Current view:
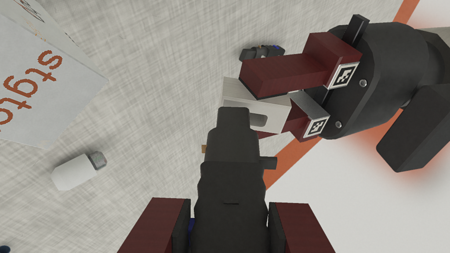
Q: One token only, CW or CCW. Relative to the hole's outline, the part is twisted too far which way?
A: CCW
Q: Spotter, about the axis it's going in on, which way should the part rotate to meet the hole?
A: Clockwise
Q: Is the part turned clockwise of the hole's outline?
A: No.
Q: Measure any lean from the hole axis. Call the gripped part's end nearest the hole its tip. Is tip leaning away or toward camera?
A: away
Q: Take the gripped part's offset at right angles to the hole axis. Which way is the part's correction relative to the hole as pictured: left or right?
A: Right
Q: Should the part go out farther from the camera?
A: Yes
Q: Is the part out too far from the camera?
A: No
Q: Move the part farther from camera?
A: Yes
